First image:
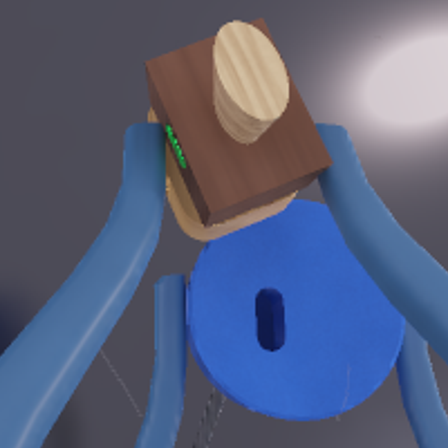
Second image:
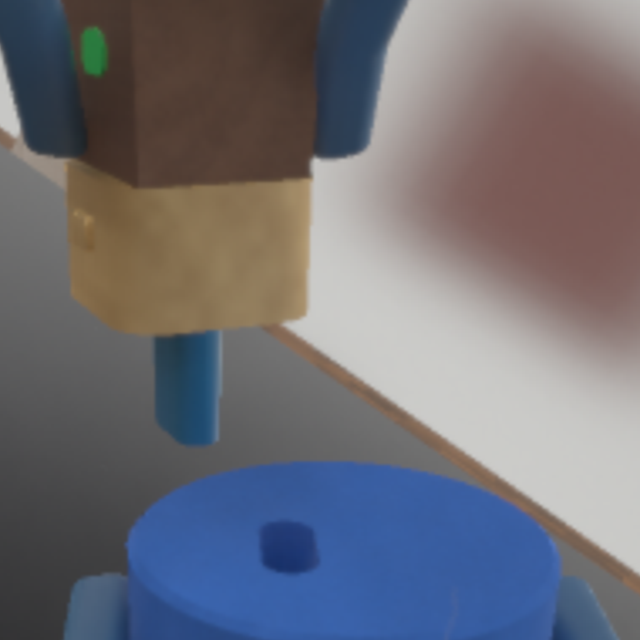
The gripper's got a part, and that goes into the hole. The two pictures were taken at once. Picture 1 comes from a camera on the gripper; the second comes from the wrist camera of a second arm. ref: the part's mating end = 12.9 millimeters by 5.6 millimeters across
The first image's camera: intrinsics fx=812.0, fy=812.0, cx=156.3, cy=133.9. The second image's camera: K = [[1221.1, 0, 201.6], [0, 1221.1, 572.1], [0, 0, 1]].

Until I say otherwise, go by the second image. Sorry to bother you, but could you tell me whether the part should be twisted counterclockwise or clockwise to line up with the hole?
Clockwise
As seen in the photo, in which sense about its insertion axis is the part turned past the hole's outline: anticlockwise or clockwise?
anticlockwise
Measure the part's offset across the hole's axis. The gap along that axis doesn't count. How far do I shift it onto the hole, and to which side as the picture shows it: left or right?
12.0 mm to the right
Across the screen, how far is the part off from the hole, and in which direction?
12.0 mm to the left
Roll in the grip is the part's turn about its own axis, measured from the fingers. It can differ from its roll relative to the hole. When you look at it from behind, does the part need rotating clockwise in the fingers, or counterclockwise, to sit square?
clockwise
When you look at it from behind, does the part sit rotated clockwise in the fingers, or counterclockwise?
counterclockwise
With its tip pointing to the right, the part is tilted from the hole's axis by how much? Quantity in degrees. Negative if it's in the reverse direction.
0
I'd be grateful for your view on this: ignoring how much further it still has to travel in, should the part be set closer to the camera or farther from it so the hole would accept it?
closer
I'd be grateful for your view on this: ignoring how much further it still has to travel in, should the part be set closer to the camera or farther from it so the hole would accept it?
closer
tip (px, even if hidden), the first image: (213,185)
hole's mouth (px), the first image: (270,318)
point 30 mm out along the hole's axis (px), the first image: (294,306)
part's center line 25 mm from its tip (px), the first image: (223,154)
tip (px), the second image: (186,430)
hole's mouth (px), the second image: (288,546)
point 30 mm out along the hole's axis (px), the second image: (297,265)
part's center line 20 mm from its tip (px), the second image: (185,273)
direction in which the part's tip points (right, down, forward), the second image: [0.00, 0.90, 0.44]
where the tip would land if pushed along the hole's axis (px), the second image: (186,451)
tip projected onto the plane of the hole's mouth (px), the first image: (212,188)
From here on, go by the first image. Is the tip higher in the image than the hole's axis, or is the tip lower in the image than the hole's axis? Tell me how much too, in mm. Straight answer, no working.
higher, 28.6 mm
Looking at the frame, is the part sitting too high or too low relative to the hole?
Too high
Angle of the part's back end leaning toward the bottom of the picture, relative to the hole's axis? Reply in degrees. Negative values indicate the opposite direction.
0
